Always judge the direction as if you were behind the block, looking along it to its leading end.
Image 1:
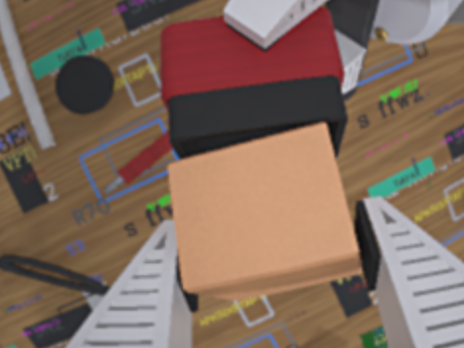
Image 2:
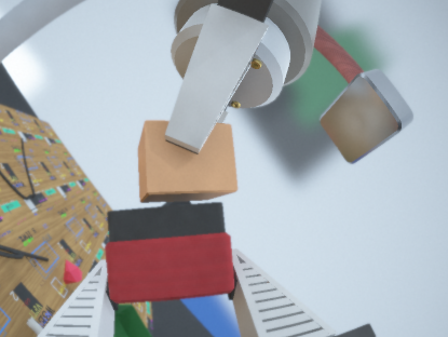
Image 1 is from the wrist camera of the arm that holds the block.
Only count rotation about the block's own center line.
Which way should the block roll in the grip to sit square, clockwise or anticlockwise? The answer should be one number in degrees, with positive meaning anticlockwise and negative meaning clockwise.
-11
